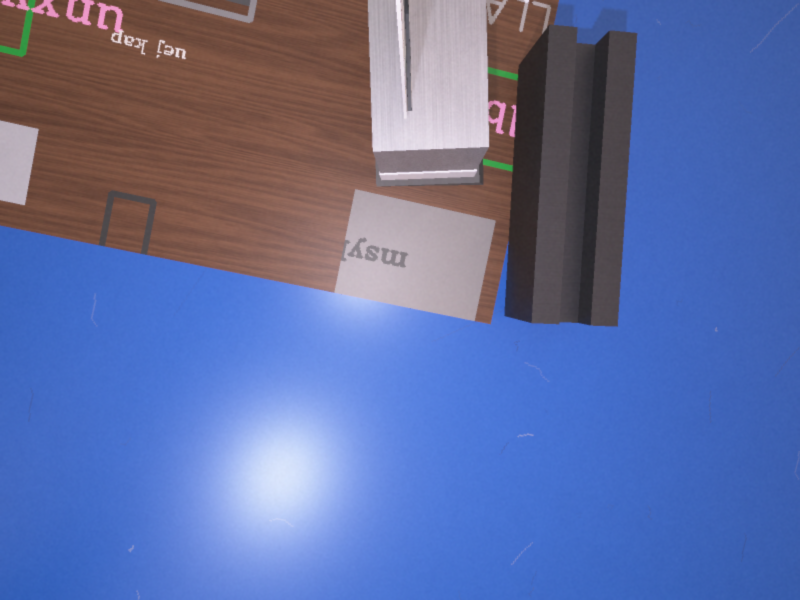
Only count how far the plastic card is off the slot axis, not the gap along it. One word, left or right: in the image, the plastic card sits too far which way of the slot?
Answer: left
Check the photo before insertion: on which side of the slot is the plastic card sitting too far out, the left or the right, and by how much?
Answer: The left, 1.8 mm
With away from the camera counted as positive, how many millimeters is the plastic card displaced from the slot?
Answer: -4.3 mm
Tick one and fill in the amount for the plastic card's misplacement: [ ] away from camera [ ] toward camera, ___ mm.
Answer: Toward camera, 4.3 mm
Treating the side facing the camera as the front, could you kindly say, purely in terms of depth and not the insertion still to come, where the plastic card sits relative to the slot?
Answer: In front of it
